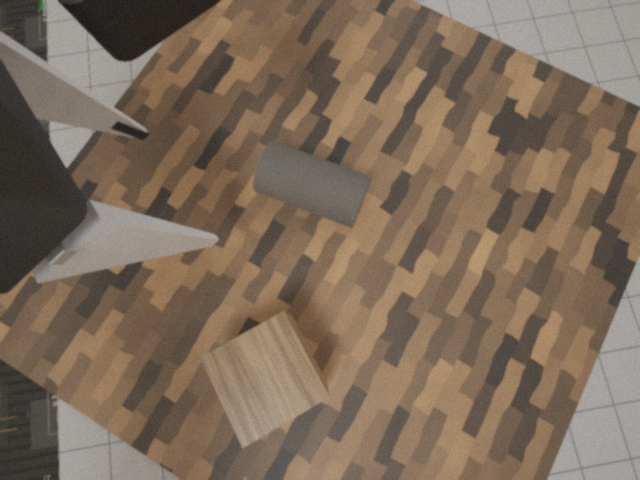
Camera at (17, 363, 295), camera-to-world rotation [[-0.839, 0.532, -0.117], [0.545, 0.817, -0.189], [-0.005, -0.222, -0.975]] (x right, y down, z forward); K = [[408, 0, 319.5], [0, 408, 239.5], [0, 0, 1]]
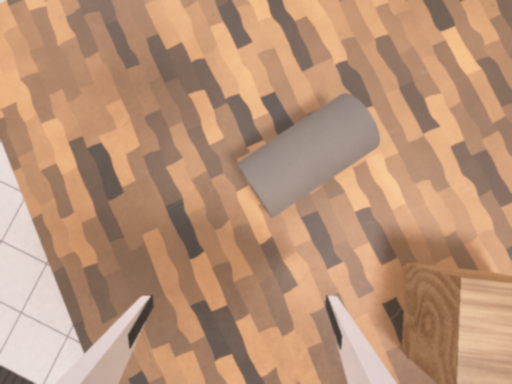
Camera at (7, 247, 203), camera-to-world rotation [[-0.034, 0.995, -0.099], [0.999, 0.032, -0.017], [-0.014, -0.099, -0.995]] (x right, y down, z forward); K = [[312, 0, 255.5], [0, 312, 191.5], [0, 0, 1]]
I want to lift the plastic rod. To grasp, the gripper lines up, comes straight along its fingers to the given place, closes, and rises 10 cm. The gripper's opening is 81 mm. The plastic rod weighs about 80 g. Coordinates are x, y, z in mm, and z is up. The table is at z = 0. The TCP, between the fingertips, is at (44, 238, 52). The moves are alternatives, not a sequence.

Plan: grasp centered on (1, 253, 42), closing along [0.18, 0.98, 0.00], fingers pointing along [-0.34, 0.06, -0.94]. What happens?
The fingers miss it, and close on air.

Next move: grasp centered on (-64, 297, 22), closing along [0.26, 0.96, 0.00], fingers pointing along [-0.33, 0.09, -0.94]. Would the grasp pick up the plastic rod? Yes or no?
No

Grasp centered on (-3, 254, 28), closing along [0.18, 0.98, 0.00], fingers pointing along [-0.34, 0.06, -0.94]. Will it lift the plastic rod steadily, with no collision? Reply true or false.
false

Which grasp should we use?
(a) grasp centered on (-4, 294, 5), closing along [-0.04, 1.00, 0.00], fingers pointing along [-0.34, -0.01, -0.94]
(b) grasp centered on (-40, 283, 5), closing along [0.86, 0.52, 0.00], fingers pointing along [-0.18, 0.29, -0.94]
(b)

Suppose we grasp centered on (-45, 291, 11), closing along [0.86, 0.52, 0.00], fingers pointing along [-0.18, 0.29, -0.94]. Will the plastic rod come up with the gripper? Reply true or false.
true

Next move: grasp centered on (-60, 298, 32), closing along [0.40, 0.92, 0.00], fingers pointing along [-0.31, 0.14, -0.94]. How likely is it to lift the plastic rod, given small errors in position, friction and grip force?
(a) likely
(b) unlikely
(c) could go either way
b

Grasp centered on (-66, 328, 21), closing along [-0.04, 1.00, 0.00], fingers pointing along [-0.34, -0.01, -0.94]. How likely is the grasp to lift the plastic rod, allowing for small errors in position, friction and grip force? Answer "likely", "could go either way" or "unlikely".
unlikely

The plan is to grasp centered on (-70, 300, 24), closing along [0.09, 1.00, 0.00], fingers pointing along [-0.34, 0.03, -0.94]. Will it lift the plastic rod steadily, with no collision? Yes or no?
No

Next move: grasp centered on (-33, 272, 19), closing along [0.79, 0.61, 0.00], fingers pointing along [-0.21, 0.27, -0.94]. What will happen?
It's held firmly, and lifts cleanly.
